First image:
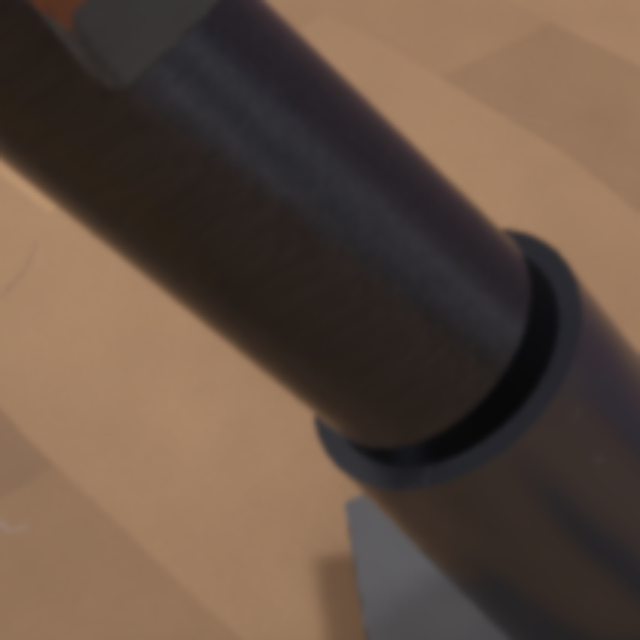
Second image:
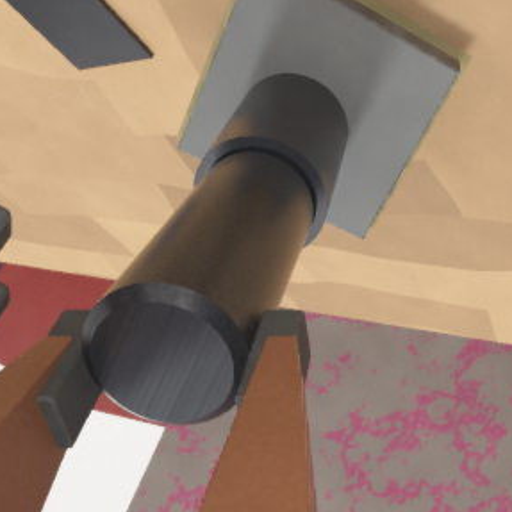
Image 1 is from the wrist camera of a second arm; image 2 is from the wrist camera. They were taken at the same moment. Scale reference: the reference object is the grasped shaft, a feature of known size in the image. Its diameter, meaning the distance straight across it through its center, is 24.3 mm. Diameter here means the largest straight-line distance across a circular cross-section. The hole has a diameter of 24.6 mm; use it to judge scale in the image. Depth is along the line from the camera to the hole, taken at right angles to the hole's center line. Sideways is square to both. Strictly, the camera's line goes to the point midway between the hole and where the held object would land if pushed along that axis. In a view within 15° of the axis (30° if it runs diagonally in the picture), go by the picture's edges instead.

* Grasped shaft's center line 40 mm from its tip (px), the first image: (159, 100)
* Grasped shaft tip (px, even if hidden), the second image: (258, 204)
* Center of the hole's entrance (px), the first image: (442, 353)
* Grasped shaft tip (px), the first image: (430, 340)
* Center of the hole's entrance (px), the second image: (260, 200)

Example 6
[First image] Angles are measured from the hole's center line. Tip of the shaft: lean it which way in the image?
Left

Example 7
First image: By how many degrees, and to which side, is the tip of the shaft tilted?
5° to the right
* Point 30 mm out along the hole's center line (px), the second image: (229, 268)
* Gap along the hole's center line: 2 mm
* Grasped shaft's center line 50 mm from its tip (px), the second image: (193, 312)
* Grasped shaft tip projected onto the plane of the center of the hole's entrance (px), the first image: (442, 353)
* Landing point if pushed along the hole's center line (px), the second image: (260, 199)
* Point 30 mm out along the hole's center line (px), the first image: (269, 157)
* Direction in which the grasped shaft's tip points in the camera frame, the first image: [0.62, 0.60, 0.52]
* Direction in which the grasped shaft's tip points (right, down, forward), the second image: [0.00, -0.49, 0.87]

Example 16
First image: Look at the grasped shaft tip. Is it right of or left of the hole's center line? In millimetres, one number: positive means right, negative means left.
0

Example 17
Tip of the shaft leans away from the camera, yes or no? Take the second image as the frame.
Yes
